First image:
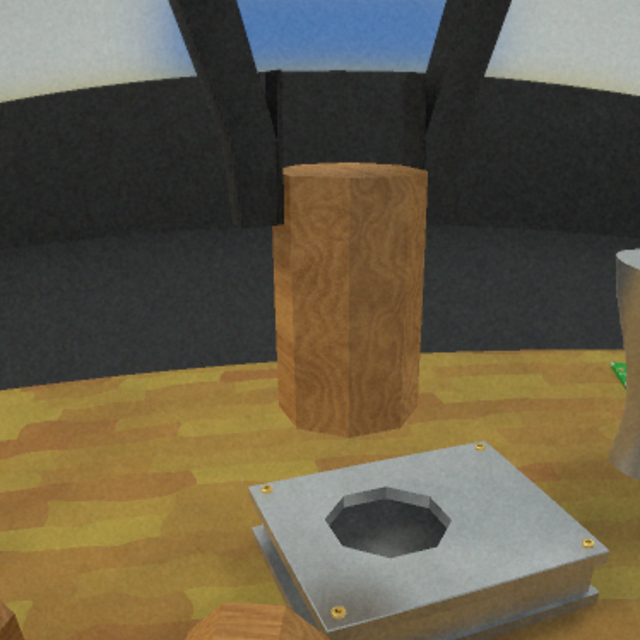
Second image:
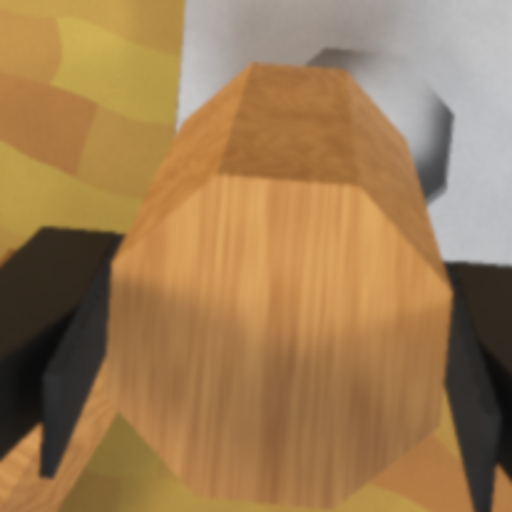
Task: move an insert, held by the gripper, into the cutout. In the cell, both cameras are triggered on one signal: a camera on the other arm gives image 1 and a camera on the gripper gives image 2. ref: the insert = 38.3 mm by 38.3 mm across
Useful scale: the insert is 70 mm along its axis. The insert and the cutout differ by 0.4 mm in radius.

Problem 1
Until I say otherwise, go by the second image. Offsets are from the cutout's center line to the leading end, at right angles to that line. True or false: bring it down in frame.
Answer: True
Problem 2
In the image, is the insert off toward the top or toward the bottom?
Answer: Top
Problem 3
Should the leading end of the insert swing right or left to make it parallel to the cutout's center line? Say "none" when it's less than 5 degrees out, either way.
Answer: none
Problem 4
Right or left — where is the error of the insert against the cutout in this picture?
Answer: Left
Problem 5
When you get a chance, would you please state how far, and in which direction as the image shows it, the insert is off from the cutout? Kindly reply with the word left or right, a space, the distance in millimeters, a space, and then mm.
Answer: left 12.5 mm
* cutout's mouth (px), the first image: [388, 519]
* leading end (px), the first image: [348, 406]
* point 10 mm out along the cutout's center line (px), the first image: [389, 494]
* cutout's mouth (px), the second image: [355, 144]
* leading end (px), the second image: [290, 175]
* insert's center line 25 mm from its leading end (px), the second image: [286, 220]
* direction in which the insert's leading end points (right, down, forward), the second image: [0.06, -0.12, 0.99]
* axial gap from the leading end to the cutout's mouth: 41.8 mm
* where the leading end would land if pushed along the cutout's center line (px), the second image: [295, 120]
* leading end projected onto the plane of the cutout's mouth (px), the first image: [348, 521]
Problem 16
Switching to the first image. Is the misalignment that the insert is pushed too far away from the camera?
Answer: No
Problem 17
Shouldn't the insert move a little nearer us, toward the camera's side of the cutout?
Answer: No
